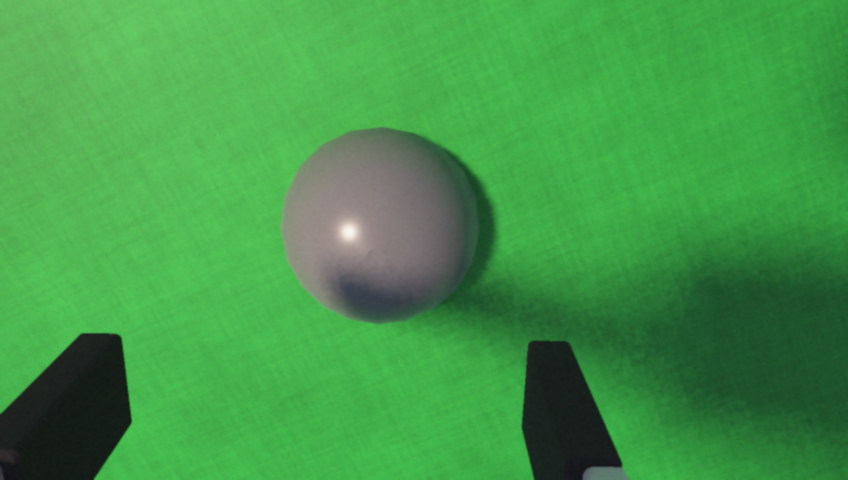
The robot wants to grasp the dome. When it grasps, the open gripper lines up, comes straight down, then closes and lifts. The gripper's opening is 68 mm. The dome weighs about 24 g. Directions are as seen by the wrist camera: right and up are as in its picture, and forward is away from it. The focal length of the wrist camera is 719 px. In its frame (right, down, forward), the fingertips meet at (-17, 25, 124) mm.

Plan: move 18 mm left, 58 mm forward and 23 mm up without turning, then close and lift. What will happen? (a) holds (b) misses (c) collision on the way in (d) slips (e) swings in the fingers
c
